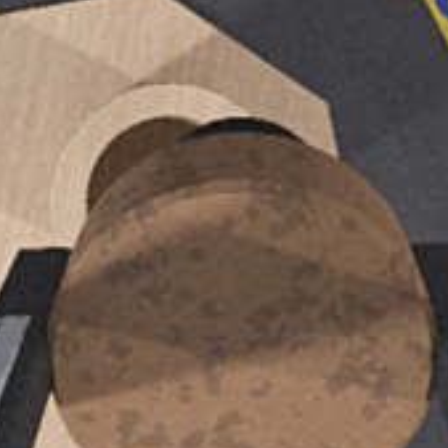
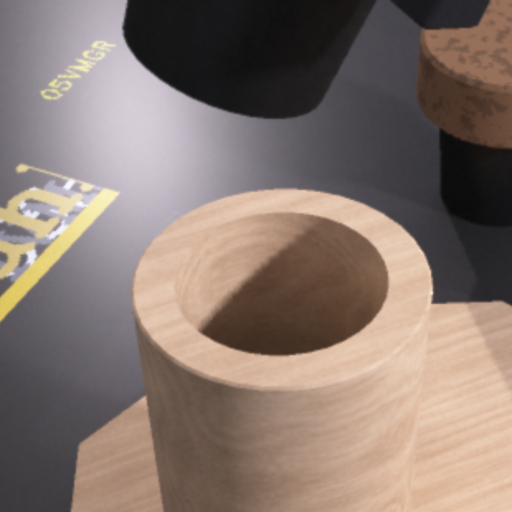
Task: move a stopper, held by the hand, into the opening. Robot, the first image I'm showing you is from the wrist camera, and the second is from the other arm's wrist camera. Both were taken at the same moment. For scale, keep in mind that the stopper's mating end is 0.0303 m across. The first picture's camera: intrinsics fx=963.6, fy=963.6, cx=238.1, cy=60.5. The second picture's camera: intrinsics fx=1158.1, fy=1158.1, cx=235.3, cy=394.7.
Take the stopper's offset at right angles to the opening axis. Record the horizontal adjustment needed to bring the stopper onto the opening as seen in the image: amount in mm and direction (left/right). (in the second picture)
6.1 mm right
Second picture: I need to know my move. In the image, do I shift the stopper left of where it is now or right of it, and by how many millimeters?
Right of it, 6.1 mm
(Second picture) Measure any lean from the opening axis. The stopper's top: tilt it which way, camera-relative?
Toward the camera.
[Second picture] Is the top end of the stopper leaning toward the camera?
No
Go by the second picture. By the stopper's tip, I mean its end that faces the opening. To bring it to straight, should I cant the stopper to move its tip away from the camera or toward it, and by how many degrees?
Tip away from the camera, 3°
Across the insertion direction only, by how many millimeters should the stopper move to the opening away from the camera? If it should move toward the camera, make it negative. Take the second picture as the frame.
-4.8 mm
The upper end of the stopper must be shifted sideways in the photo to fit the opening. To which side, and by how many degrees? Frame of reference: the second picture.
Left, 21°
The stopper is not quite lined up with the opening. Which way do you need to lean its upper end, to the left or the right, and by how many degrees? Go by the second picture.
To the left, 21°
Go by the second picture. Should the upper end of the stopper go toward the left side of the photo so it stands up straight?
Yes
